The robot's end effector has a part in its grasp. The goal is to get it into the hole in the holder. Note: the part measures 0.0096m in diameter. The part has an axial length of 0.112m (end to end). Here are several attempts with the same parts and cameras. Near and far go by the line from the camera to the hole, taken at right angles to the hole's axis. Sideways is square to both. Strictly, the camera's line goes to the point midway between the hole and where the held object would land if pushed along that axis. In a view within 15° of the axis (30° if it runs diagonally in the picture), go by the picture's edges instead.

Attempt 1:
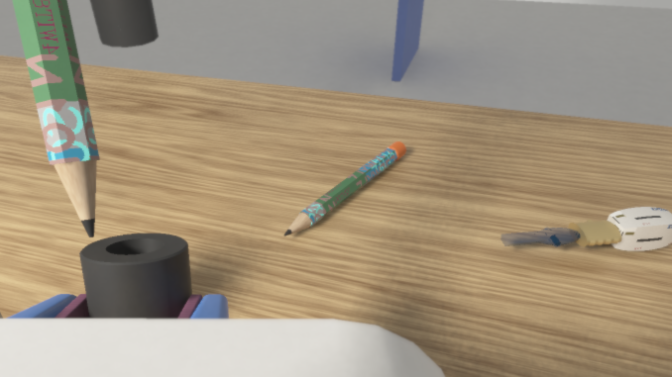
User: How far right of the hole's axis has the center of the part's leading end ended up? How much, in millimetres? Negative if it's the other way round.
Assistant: -8.1
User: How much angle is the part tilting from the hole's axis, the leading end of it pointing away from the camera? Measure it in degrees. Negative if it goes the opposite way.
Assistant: -9
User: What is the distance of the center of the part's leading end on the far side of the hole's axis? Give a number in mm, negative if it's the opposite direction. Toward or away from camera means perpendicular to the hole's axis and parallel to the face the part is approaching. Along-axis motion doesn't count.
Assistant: 9.4
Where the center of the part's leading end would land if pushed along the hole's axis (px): [91, 238]

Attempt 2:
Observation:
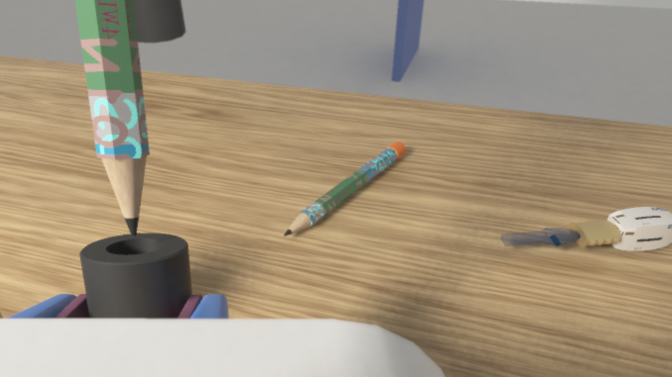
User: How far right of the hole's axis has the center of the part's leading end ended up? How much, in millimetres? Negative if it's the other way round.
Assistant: 0.0
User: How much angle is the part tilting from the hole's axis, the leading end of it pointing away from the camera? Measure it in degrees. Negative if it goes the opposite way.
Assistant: 0
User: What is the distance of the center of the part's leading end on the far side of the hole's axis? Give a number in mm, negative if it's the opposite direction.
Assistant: 0.0
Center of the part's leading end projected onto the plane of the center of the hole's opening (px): [135, 246]

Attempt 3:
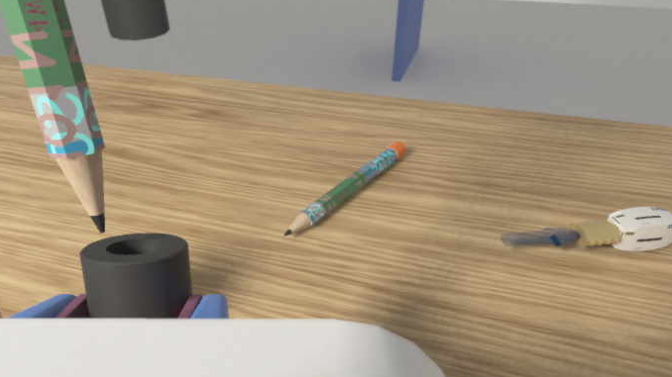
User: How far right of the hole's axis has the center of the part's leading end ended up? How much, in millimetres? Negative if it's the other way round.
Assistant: -5.7
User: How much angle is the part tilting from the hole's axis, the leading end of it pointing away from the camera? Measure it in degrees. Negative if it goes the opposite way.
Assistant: 3
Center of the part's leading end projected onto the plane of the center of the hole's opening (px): [105, 249]

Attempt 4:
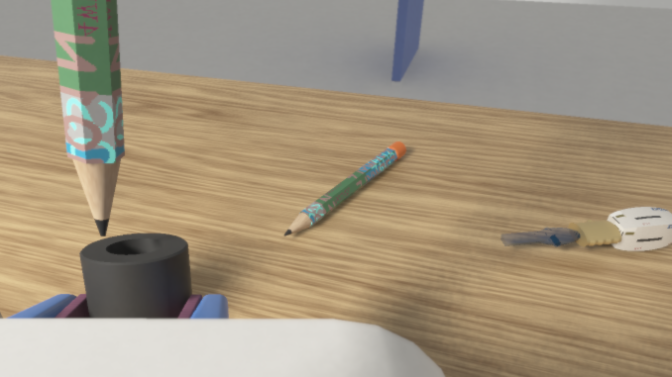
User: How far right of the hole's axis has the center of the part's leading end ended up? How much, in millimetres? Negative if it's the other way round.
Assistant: -5.7
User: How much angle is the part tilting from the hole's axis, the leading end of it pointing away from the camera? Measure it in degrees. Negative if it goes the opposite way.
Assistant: 10
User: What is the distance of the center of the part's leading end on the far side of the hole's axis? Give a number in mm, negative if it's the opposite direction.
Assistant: -1.9
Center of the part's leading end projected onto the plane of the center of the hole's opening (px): [105, 252]

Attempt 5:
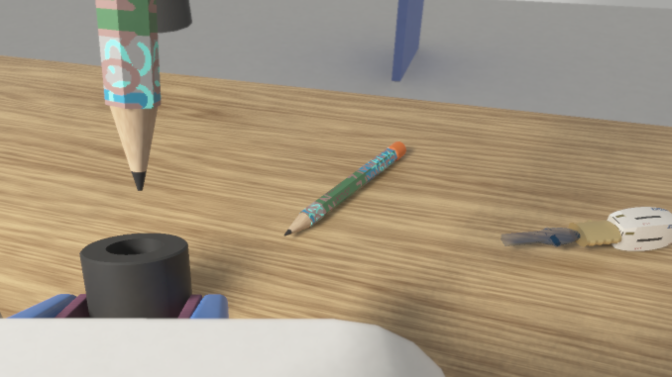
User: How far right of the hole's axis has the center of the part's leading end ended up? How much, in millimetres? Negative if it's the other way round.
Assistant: 2.2
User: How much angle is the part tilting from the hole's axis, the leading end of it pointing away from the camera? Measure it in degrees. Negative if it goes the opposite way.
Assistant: 7
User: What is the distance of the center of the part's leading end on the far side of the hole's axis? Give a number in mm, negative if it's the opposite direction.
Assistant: -3.0
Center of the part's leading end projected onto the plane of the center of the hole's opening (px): [147, 249]

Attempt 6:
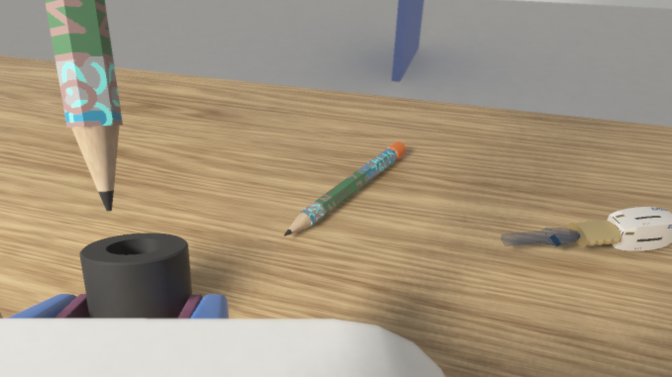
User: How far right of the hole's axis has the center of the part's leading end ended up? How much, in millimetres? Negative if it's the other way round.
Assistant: -4.0
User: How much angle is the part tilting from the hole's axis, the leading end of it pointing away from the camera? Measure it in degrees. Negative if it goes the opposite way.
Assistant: -4
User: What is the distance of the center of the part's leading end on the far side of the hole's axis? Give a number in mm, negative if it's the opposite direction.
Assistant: -1.4
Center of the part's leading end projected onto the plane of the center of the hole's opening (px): [114, 250]

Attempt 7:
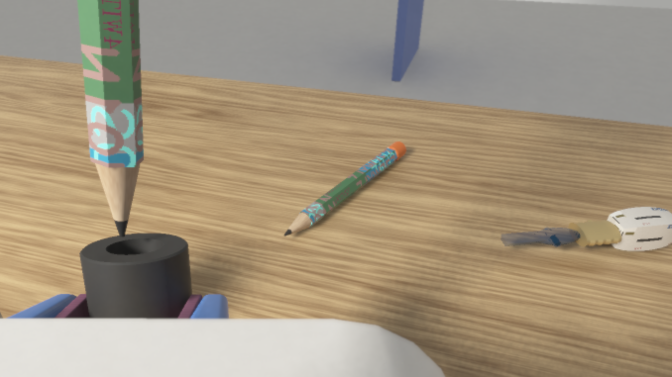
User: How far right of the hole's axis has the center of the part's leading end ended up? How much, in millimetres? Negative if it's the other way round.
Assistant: -2.3
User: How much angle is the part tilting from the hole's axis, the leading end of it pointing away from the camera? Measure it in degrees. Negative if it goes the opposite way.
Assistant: 9
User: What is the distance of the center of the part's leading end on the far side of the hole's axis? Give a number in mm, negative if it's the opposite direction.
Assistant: 2.2
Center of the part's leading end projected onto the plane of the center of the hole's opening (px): [123, 244]

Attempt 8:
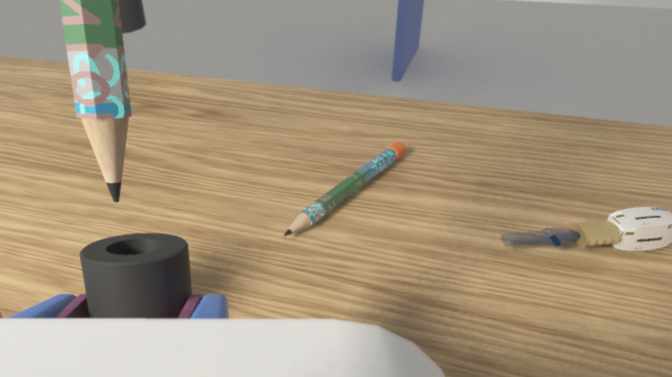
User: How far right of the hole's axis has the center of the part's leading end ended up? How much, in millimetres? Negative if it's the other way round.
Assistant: -2.4
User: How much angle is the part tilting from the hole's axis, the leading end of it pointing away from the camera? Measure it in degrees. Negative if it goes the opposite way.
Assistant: 0
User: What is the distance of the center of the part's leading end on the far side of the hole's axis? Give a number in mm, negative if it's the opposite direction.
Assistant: -0.8
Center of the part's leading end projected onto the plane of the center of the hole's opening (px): [122, 248]
